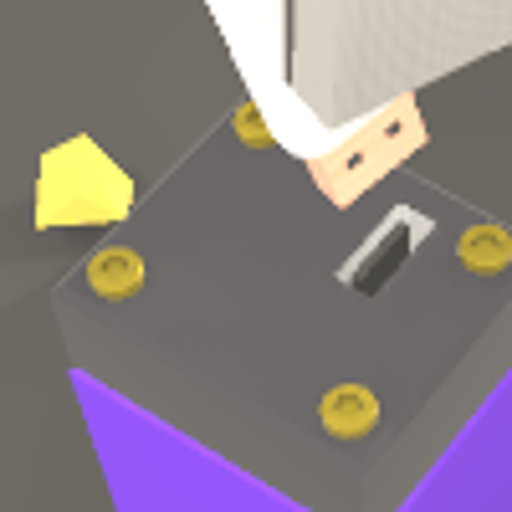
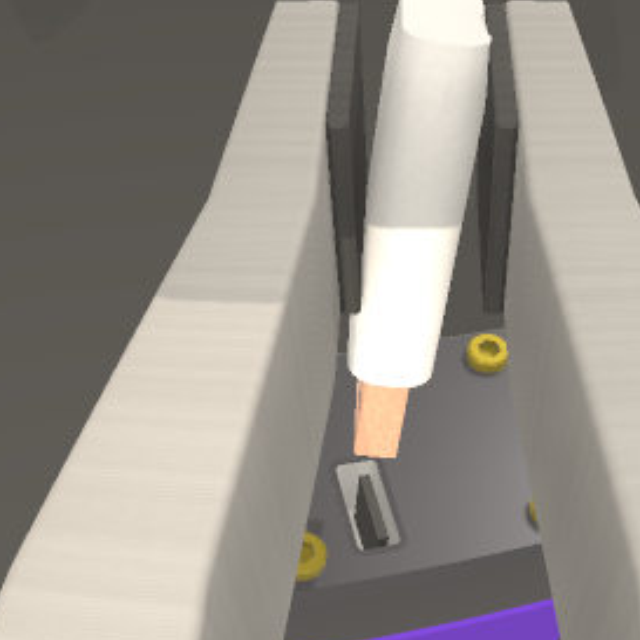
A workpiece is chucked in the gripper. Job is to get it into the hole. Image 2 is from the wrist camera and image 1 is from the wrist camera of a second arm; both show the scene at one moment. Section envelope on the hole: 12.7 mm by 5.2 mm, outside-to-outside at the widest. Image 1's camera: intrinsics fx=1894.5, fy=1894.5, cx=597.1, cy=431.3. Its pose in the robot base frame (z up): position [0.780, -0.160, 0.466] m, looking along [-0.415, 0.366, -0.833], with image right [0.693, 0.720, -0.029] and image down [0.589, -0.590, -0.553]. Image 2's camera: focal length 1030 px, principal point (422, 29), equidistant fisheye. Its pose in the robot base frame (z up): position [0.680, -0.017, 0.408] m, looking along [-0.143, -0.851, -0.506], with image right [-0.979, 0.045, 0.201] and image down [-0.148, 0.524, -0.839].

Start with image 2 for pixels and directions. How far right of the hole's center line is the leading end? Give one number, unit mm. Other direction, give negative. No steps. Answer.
0
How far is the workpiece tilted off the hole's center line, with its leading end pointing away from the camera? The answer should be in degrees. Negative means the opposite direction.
-11
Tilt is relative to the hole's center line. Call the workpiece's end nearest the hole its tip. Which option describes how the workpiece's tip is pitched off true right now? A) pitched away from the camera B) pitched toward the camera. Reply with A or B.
B
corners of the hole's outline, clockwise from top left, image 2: (334, 465), (374, 459), (401, 543), (359, 550)
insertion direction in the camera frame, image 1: [-0.06, 0.51, 0.86]
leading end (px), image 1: (373, 162)
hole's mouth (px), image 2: (367, 504)
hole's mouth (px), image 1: (385, 249)
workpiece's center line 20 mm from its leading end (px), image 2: (399, 279)
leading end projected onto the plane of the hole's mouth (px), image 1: (380, 255)
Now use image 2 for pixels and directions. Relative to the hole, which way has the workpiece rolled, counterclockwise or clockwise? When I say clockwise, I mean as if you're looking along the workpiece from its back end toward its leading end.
clockwise
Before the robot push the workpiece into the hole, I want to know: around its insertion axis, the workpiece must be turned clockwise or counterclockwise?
Counterclockwise
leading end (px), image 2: (375, 420)
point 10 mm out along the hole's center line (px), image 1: (382, 195)
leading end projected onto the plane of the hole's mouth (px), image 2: (365, 496)
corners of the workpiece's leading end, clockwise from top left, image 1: (316, 184), (402, 115), (429, 140), (342, 210)
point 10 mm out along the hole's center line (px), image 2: (372, 461)
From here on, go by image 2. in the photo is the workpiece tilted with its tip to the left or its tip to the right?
left
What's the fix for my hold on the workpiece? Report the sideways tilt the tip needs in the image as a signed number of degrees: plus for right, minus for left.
2°
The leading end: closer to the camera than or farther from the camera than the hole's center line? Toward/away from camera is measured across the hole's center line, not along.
farther
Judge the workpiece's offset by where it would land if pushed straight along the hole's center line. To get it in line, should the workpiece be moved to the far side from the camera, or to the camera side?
To the camera side, 1 mm.
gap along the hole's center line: 17 mm
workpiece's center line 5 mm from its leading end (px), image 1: (362, 136)
